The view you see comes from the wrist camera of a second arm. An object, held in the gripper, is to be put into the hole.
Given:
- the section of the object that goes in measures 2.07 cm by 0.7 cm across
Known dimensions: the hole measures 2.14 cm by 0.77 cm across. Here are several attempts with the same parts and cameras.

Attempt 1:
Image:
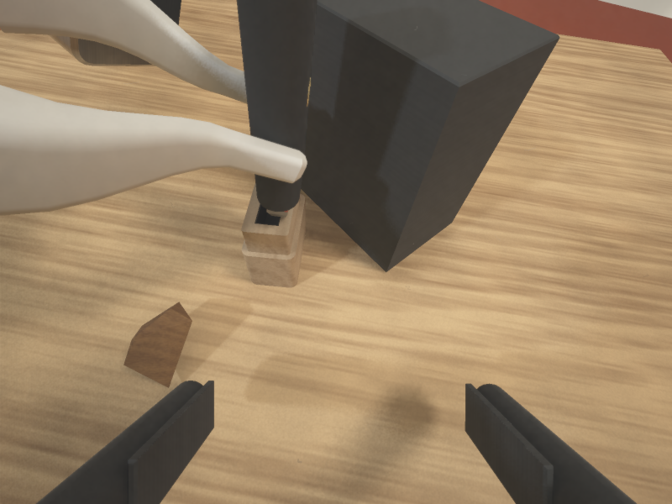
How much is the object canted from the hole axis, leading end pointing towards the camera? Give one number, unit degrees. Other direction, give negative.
-4.4
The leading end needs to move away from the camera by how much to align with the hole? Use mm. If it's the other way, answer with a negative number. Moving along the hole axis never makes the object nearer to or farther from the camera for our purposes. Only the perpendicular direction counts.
0.7
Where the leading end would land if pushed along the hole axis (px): (281, 202)

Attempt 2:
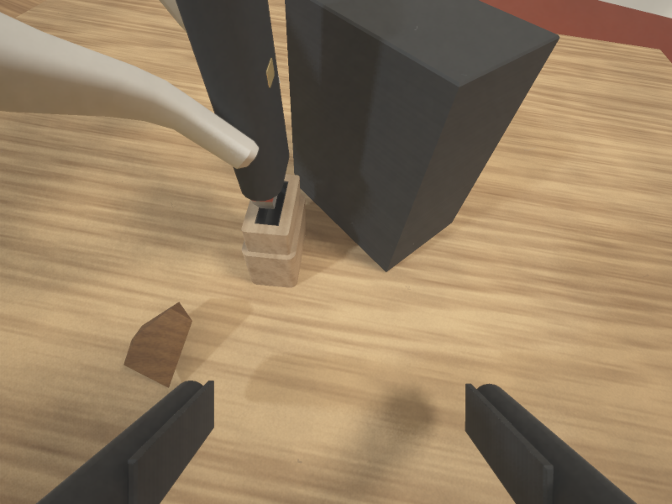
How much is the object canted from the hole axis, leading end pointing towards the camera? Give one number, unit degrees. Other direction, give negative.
-1.2
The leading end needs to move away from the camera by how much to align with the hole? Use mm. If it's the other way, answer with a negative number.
-2.2
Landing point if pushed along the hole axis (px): (271, 197)
